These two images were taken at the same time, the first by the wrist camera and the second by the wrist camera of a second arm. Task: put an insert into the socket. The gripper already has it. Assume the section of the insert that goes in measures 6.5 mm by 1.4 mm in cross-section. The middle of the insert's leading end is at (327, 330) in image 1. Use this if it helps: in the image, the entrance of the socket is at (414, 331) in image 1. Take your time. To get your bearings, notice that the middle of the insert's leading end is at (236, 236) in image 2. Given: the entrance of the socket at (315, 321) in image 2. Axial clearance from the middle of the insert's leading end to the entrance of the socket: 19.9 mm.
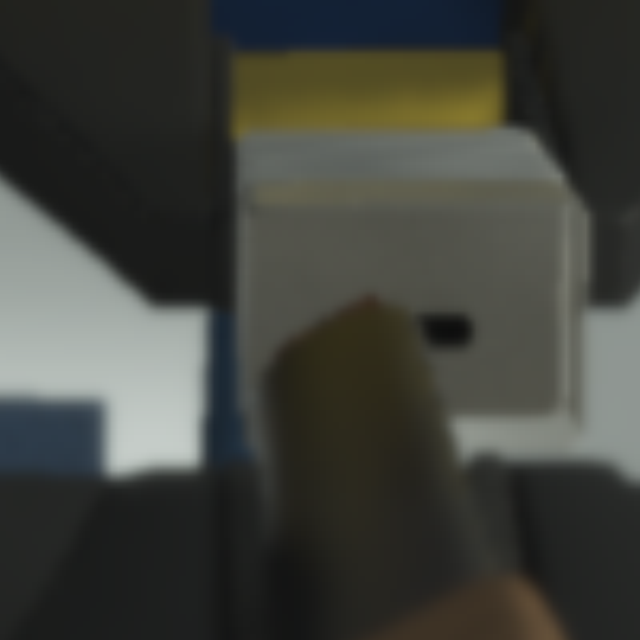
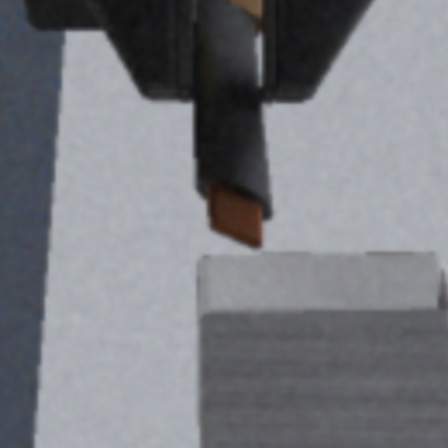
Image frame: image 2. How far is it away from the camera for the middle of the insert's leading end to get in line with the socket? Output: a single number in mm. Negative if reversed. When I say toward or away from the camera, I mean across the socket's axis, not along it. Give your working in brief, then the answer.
Image 2: leading end at (236, 236), socket at (315, 321)
Image 1: leading end at (327, 330), socket at (414, 331)
Let g be the gap along the axis, d the offset away from image 2's camera, and s the offset to the right in image 2
s ≈ -6.7 mm
In image 2 it looks 9.6 mm out along the axis: 0.65 g - 0.76 d - 0.03 s = 9.6
In image 1 it looks -1.4 mm out along the axis: 0.27 g - 0.88 d + 0.38 s = -1.4
Solving: g = 20.2 mm, d = 4.9 mm
So: -4.9

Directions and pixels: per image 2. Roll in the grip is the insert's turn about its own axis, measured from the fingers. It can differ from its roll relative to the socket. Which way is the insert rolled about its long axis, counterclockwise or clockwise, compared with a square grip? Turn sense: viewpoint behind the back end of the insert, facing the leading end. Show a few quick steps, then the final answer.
Across its leading end, its midline runs from (209, 223) to (262, 248)
Square in the fingers, that would run from (204, 236) to (267, 235)
So it's rolled about 31° counterclockwise
So: counterclockwise

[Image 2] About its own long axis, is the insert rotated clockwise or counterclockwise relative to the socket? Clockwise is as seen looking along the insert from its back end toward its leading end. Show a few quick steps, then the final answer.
Across its leading end, its midline runs from (209, 223) to (262, 248)
Matched to the socket, that would run from (204, 236) to (267, 235)
So it's rolled about 31° counterclockwise
So: counterclockwise

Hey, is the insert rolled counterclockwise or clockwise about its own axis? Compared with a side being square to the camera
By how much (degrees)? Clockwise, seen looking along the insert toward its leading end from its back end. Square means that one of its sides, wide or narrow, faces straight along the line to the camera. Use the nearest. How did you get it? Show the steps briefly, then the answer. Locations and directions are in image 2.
Across its leading end, its midline runs from (209, 223) to (262, 248)
Square to the camera, that would run from (205, 237) to (267, 234)
So it's rolled about 34° counterclockwise
So: counterclockwise, 34°
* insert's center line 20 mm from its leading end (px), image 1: (349, 443)
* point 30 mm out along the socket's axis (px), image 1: (465, 487)
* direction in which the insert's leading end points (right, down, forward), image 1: [0.04, -0.18, 0.98]
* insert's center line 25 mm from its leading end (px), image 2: (228, 108)
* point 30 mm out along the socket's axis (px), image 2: (292, 137)
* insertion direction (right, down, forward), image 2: [0.01, 0.58, -0.81]
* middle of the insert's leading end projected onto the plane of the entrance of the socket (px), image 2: (244, 367)
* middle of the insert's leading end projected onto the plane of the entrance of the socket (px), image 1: (310, 246)

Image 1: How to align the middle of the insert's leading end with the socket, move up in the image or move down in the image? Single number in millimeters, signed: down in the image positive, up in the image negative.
5.2

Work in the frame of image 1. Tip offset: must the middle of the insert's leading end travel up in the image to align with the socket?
no
